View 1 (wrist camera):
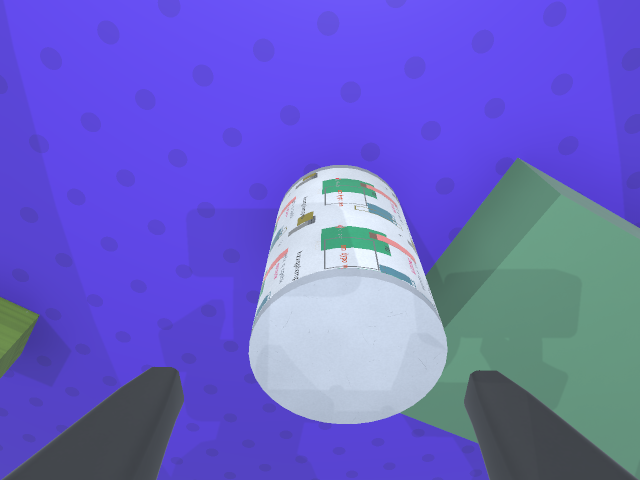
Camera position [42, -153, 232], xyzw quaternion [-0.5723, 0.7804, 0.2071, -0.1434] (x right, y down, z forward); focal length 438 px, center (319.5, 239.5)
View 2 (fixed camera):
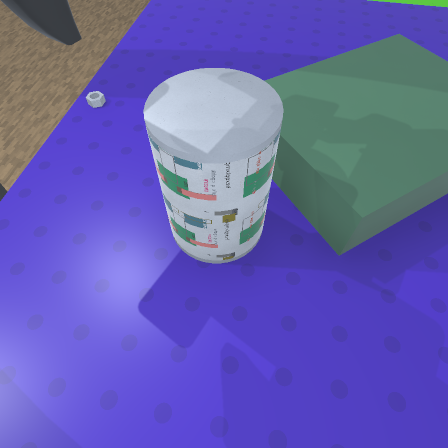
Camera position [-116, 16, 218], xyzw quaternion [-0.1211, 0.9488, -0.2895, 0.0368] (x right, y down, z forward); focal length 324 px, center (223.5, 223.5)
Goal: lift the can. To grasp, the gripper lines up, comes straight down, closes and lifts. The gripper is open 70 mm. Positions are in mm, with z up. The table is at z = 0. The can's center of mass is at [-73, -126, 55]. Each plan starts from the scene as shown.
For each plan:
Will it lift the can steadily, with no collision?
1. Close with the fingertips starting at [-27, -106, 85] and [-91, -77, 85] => No.
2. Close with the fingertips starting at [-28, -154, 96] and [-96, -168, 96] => No.
